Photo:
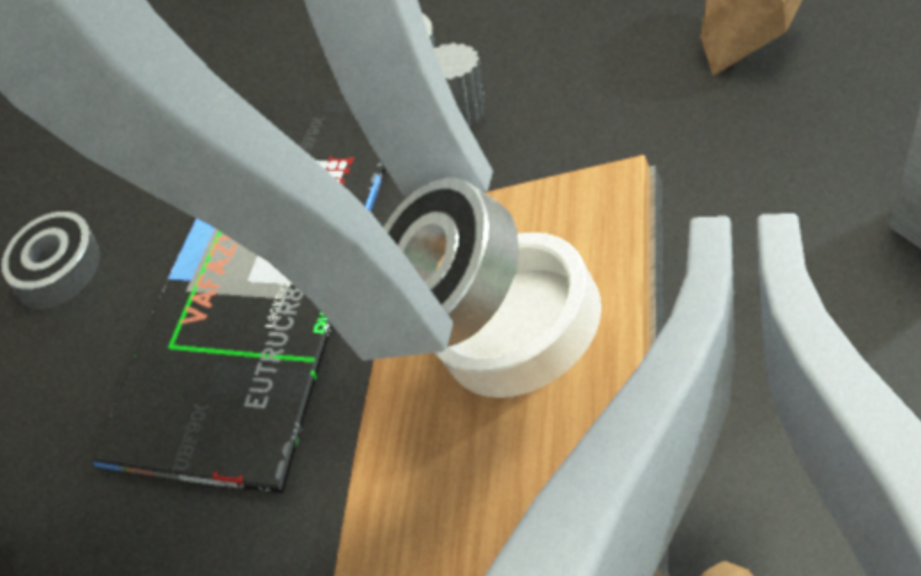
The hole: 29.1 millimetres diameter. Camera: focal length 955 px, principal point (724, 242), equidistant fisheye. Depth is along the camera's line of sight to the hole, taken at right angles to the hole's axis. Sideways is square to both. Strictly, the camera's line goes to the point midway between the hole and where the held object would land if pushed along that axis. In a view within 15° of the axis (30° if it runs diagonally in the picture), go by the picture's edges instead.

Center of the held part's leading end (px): (456, 270)
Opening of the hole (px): (503, 298)
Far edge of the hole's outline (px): (477, 261)
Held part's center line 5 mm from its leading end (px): (437, 260)
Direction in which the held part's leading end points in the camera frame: [0.46, 0.37, 0.80]
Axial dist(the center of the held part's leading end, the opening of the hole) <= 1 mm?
No
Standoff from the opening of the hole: 26 mm
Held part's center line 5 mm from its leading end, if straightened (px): (444, 252)
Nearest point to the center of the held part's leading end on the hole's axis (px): (448, 214)
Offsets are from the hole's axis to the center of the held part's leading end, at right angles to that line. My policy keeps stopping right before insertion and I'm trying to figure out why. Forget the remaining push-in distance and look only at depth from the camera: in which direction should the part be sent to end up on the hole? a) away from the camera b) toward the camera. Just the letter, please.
a
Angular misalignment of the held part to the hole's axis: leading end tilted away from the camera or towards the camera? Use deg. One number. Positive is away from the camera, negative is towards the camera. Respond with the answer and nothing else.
5
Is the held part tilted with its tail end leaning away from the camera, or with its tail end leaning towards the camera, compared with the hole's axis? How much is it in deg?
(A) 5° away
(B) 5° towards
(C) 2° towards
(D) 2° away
B
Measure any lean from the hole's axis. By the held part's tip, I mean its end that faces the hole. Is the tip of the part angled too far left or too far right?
Too far right
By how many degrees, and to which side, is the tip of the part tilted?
21° to the right
